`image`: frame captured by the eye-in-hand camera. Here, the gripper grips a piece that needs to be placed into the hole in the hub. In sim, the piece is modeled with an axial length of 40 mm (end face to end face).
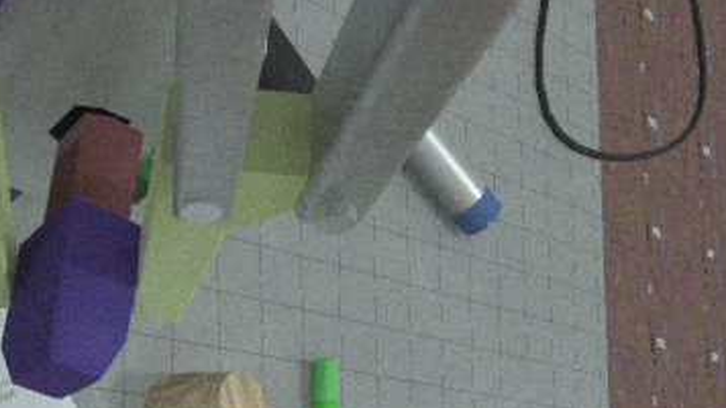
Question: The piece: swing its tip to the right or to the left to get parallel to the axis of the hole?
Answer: Left

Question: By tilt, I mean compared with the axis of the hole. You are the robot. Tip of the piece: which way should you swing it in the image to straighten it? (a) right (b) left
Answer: b

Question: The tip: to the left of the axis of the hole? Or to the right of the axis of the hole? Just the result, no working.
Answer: Right

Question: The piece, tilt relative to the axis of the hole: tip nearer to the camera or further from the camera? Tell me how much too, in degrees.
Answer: Further, 3°

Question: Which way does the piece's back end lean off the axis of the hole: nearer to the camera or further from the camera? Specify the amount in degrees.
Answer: Nearer, 3°

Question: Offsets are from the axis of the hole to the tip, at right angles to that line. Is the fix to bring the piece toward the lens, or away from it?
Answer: Away from the lens, 7.8 mm.

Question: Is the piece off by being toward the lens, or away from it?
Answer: Toward the lens, 7.8 mm.
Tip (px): (97, 139)
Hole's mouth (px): (86, 129)
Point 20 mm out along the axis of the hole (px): (76, 245)
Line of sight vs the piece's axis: 56°
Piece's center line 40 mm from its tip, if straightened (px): (77, 388)
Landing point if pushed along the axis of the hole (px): (100, 101)
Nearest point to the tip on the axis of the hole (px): (83, 165)
